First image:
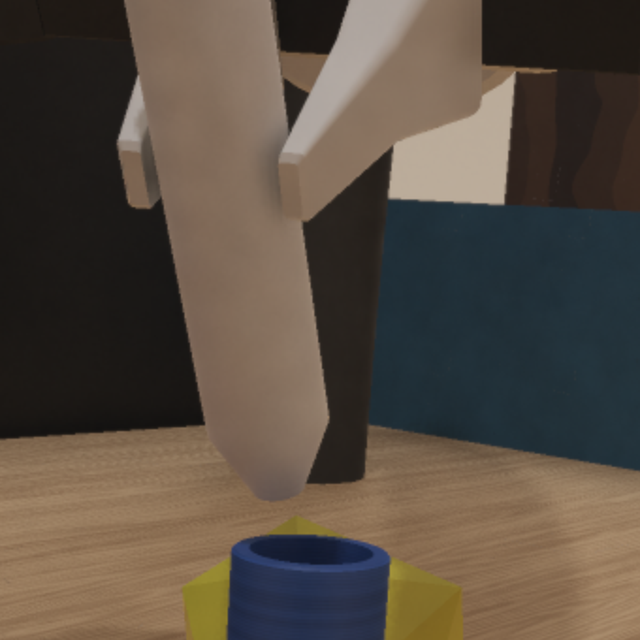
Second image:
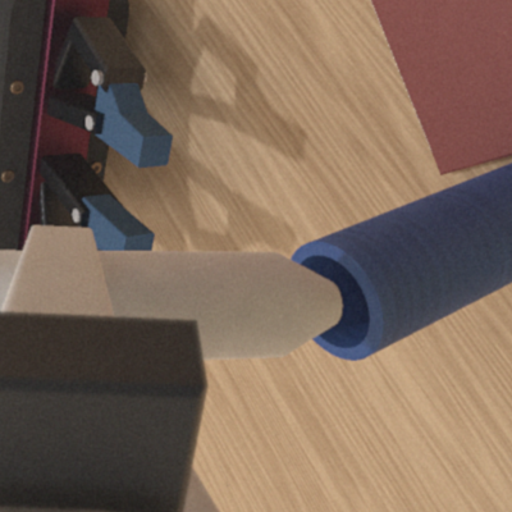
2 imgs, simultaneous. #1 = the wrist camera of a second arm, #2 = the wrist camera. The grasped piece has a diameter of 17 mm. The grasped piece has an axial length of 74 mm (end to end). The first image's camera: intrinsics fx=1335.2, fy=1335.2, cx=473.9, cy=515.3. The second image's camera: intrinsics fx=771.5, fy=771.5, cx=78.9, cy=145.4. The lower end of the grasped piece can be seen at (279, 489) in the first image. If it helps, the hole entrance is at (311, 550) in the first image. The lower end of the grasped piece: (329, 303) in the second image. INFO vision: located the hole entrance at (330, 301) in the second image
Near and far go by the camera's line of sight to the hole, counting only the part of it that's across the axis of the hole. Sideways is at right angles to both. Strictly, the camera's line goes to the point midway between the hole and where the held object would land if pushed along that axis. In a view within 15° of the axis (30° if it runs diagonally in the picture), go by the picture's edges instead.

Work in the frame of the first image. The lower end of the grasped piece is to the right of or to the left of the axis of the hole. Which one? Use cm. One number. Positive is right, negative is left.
-0.51

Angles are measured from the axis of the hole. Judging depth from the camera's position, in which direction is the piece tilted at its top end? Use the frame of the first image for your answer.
Toward the camera's position

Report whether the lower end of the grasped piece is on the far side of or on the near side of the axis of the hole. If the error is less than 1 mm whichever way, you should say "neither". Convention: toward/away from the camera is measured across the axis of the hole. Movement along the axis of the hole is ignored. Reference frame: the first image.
far side

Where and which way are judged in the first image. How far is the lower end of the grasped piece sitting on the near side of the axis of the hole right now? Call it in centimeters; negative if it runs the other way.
-0.64

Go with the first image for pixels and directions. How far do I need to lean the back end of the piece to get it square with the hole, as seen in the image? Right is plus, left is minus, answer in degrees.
11°

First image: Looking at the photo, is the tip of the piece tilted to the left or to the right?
To the right.
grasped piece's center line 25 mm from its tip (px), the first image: (251, 324)
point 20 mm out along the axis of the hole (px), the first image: (320, 408)
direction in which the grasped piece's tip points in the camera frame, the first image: [0.08, 0.87, 0.49]
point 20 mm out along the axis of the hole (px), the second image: (246, 339)
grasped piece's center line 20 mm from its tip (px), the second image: (218, 304)
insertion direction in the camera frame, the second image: [0.86, -0.22, 0.46]
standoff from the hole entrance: 0.73 cm
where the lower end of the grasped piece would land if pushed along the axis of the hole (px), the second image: (359, 289)
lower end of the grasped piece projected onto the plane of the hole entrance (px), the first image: (276, 538)

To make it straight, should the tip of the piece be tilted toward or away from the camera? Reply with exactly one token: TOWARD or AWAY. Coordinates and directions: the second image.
AWAY
